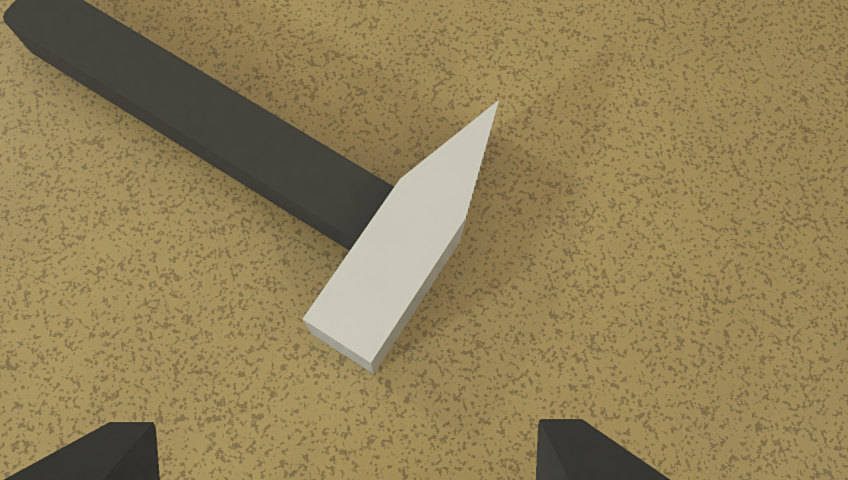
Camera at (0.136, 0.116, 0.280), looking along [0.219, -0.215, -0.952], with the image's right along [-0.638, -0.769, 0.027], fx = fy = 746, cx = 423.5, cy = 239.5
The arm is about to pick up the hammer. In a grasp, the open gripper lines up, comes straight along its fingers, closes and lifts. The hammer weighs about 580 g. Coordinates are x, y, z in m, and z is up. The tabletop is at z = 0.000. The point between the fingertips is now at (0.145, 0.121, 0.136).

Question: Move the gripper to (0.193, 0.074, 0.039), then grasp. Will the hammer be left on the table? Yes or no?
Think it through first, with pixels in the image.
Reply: Open fingertips: (285, 259) and (493, 259)
Their height above the table: 0.039 m
Way in: clear.
Between the pads: nothing. They close 0.009 m short of it.
Answer: Yes
